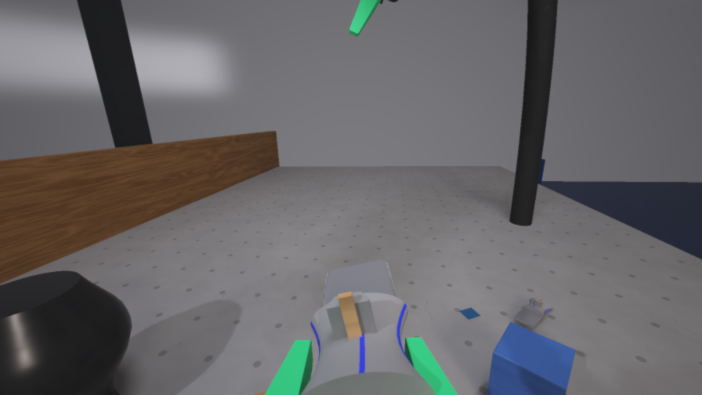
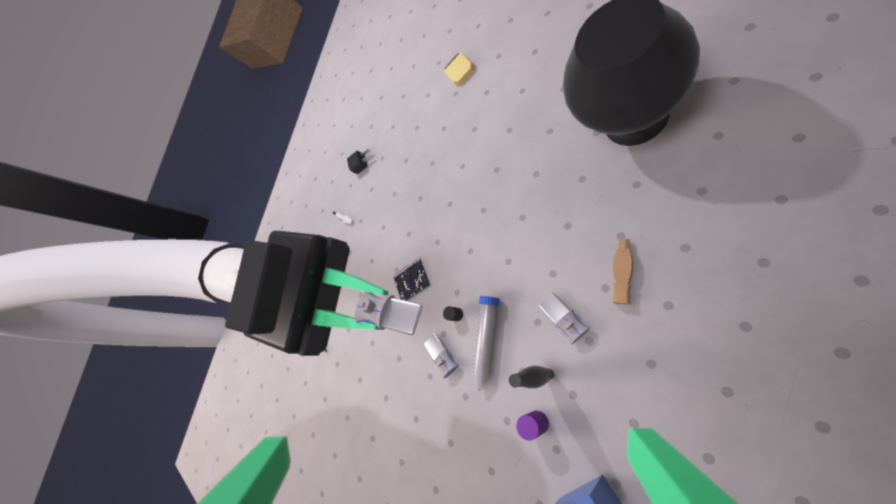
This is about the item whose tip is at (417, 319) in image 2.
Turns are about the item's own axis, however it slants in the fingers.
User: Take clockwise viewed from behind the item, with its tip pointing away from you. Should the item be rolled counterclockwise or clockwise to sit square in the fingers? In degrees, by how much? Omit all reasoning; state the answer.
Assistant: Clockwise, 11 degrees
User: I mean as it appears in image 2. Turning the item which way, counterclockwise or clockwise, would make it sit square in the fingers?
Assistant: Counterclockwise
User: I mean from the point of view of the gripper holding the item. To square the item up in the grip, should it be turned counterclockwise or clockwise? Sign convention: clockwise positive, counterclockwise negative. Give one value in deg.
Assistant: 11
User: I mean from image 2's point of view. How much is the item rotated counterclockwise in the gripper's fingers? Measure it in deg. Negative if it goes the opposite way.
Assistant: -11
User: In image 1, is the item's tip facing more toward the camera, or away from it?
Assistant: Away
